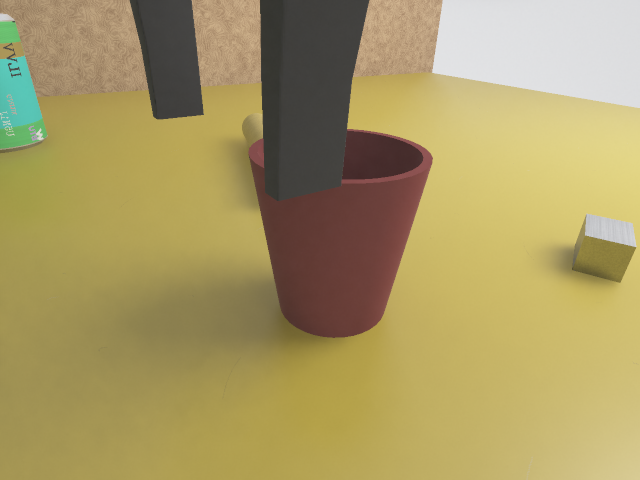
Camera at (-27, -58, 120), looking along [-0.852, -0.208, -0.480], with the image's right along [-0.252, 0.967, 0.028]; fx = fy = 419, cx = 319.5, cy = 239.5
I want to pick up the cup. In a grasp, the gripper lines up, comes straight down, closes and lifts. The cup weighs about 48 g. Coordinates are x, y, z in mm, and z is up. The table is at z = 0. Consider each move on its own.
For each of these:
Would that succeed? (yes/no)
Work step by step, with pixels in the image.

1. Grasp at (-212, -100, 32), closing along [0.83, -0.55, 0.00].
Open fingertips: (251, 239) and (387, 190)
Their height above the table: 32 mm
Way in: a finger hits the cup at (257, 154).
Answer: no

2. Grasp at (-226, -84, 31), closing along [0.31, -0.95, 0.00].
Open fingertips: (275, 208) and (448, 208)
Their height above the table: 31 mm
Way in: clear.
The fingers overlap it by 42 mm from their tips.
They only catch its edge, so the first finger pushes it aside.
Answer: no

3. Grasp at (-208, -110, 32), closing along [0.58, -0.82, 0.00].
Open fingertips: (212, 225) and (387, 202)
Their height above the table: 32 mm
Way in: clear.
The fingers overlap it by 41 mm from their tips.
They meet a corner or a slope.
That's too steep for friction to hold.
Answer: no

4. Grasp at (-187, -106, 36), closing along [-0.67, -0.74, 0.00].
Open fingertips: (257, 192) and (365, 274)
Their height above the table: 36 mm
Way in: a finger hits the cup at (376, 180).
Answer: no

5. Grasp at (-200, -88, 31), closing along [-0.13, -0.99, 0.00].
Open fingertips: (260, 211) and (444, 248)
Their height above the table: 31 mm
Way in: clear.
The fingers overlap it by 42 mm from their tips.
Width at the pads: 63 mm
Once gripped, the pads press on it about 20° from head-on.
Weight: about 48 g
Center of mass: (335, 238), 18 mm horizontally from the middle of where it's gripped
The pads can hold that.
Answer: yes

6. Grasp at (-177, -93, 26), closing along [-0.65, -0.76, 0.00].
Open fingertips: (272, 221) and (398, 317)
Their height above the table: 26 mm
Way in: clear.
The fingers overlap it by 47 mm from their tips.
Width at the pads: 64 mm
Once gripped, the pads press on it about 5° from head-on.
Weight: about 48 g
Center of mass: (335, 238), 7 mm horizontally from the middle of where it's gripped
The pads can hold that.
Answer: yes

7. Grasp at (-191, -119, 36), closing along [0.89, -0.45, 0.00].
Open fingertips: (191, 254) and (339, 191)
Their height above the table: 36 mm
Way in: clear.
The fingers overlap it by 37 mm from their tips.
They meet a corner or a slope.
That's too steep for friction to hold.
Answer: no

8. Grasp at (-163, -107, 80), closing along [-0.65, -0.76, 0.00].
Open fingertips: (227, 117) and (367, 184)
Their height above the table: 80 mm
Way in: clear.
Between the pads: nothing. They close 7 mm short of it.
Answer: no
